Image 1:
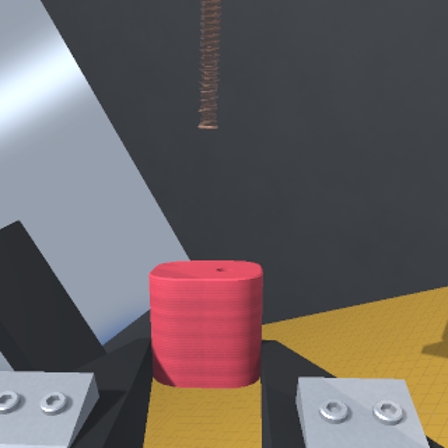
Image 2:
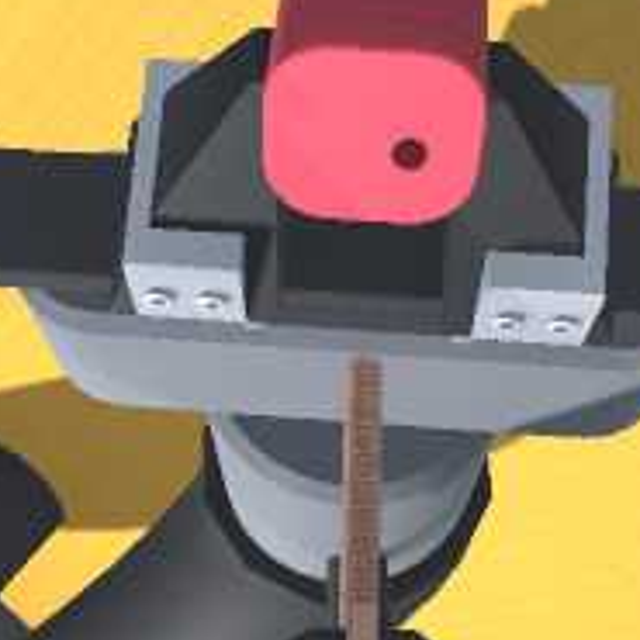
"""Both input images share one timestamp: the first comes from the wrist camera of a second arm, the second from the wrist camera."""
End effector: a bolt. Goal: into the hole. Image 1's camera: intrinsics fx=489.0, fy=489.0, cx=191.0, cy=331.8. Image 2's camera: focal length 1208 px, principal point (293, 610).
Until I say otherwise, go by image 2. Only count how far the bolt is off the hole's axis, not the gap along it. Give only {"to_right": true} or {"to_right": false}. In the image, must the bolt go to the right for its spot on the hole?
{"to_right": true}
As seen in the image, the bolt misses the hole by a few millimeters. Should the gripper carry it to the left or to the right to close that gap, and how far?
To the right, 3.6 mm
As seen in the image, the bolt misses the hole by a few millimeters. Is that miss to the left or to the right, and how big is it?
To the left, 3.6 mm
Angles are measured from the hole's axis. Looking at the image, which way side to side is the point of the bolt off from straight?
Left
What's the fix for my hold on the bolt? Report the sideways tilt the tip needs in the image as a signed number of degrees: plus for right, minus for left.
2°
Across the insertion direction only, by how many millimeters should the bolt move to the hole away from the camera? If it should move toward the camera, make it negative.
-3.8 mm
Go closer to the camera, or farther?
Closer.
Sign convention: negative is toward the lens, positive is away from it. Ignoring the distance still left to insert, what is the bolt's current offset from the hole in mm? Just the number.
3.8
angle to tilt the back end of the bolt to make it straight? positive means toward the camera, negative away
+7°
